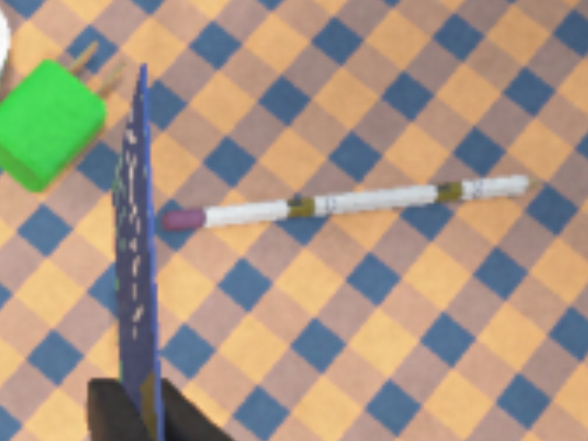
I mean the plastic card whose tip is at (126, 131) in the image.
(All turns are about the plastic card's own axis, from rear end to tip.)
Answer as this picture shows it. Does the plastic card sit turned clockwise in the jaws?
no
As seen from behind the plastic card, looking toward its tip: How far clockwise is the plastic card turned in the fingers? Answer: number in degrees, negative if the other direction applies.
-7.1
